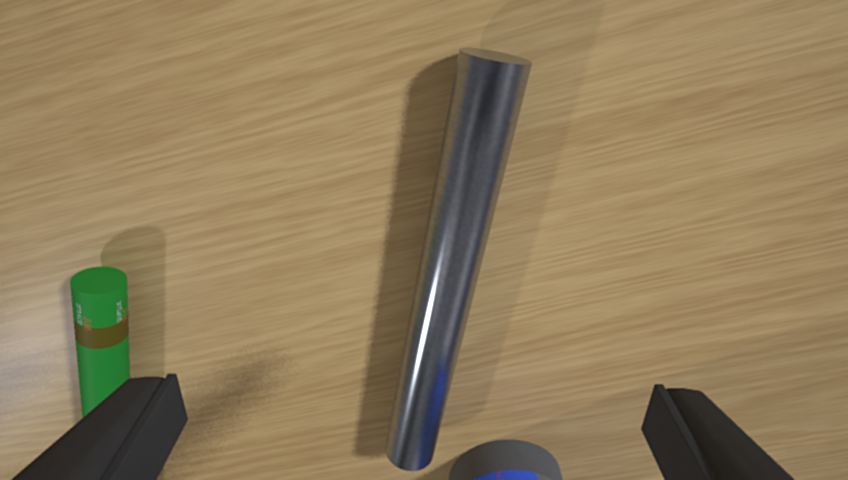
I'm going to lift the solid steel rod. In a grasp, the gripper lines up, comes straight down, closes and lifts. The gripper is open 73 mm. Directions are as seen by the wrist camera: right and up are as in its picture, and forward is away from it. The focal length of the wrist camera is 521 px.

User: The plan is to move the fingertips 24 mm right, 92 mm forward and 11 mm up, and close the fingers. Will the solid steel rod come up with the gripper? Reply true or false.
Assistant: true

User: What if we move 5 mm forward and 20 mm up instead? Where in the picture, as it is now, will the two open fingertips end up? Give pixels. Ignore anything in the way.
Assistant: (198, 267) and (632, 277)

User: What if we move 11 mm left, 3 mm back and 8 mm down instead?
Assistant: (98, 452) and (579, 462)
